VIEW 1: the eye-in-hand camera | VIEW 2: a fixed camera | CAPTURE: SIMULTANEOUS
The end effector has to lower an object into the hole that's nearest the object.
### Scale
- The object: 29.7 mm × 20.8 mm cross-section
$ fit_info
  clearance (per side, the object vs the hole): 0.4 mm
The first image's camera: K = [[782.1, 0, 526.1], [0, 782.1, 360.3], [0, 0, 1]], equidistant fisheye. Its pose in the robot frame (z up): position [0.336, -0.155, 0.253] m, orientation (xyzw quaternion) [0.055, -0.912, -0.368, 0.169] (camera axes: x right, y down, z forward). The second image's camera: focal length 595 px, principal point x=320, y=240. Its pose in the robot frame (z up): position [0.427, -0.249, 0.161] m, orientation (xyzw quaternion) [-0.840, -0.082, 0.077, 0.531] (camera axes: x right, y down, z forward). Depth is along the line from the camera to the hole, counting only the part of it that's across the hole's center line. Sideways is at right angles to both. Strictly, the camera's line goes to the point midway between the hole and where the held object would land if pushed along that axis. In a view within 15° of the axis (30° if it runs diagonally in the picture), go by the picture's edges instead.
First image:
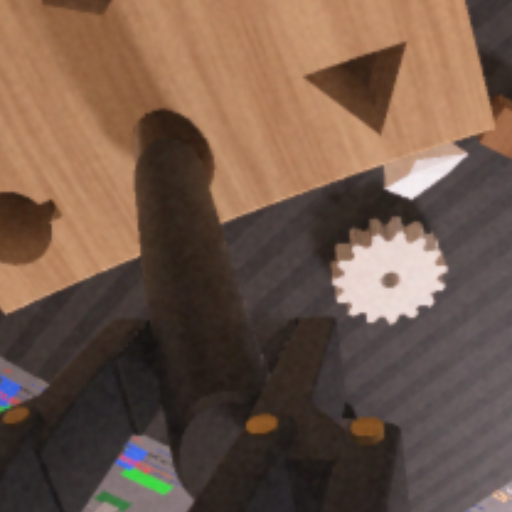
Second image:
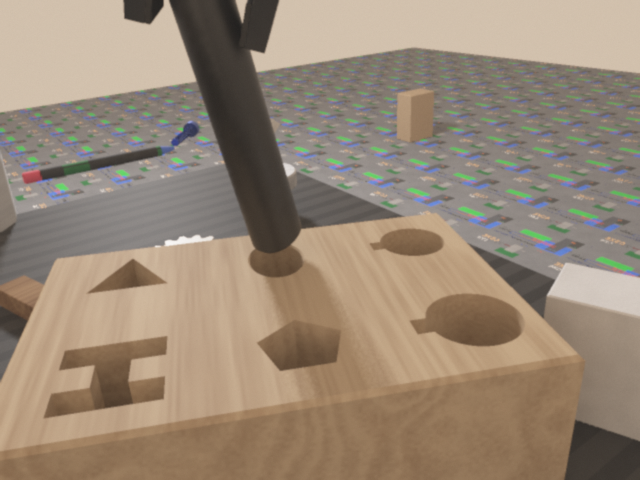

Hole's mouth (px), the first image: x=173, y=156
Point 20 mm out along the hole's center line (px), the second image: x=272, y=213
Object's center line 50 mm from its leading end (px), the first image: x=189, y=275
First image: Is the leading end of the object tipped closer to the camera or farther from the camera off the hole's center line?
Farther
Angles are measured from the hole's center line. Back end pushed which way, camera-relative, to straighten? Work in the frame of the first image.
Away from the camera.
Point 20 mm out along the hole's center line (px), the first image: x=166, y=193
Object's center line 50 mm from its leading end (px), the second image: x=240, y=119
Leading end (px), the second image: x=277, y=235
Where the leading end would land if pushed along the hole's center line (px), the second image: x=278, y=254
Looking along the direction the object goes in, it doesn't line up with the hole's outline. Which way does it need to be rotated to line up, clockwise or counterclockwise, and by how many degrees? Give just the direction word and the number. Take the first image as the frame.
counterclockwise 13
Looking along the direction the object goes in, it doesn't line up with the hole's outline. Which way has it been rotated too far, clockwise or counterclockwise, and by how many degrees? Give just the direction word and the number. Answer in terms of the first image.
clockwise 13
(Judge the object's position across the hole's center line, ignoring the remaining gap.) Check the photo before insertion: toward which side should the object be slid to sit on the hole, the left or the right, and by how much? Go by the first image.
The left, 0.9 mm
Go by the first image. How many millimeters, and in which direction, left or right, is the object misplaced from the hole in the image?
0.9 mm, right
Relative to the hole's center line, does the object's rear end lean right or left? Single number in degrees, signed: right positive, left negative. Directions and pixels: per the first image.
9
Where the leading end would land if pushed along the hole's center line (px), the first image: x=173, y=169
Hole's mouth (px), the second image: x=276, y=258
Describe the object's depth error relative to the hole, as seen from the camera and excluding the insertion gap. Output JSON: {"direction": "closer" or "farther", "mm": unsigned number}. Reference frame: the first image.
{"direction": "farther", "mm": 4.3}
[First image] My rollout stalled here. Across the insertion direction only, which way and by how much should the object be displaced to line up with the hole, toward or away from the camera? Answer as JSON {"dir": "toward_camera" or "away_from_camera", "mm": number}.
{"dir": "toward_camera", "mm": 4.3}
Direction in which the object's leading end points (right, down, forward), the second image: [0.23, 0.85, 0.48]
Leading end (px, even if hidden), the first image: x=171, y=184
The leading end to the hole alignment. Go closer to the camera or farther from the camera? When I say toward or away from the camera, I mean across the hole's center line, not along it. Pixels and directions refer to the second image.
Closer
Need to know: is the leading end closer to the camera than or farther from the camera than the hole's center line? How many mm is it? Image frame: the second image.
Farther, 4.2 mm
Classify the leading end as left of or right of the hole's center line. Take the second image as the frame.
Right
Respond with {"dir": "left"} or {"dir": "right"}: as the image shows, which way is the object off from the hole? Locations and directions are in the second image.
{"dir": "right"}
